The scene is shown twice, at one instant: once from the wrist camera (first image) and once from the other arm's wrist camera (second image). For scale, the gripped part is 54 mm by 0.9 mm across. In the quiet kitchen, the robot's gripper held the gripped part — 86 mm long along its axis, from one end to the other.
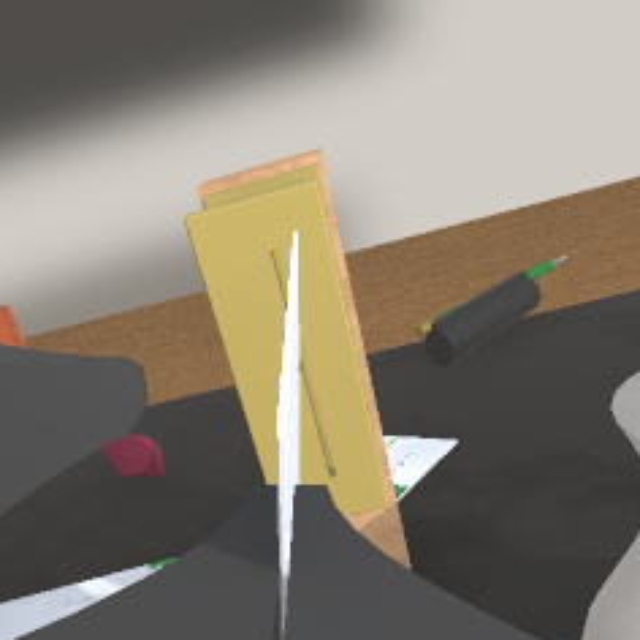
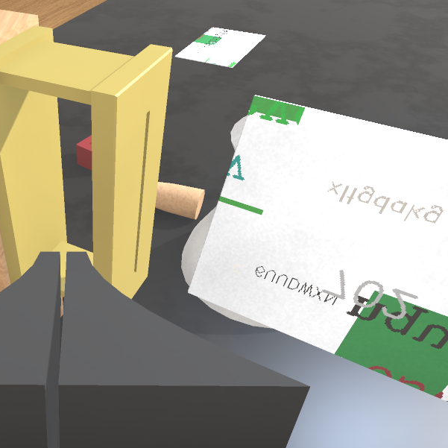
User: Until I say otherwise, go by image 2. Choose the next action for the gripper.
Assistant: Turn the gripped part 14° anticlockwise, as seen from its tail end. Shift the gripped part 5 mm toward the bottom of the picture and 4 mm away from the viewer. Then push it straight in.
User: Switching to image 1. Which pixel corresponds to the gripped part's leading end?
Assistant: (297, 373)
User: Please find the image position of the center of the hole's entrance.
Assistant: (306, 372)
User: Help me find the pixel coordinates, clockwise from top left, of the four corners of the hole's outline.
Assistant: (270, 253), (279, 251), (336, 474), (329, 476)
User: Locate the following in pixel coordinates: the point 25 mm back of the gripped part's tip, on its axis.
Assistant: (295, 425)
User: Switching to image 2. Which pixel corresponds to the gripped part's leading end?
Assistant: (216, 206)
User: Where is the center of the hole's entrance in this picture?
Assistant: (140, 205)
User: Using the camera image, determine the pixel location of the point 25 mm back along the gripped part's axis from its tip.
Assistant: (319, 241)
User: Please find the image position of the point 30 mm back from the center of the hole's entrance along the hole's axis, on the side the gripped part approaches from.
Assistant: (246, 239)
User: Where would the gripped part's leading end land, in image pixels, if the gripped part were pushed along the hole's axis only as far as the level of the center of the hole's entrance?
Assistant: (142, 184)
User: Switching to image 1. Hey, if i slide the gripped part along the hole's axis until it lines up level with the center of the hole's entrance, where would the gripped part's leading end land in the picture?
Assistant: (298, 343)
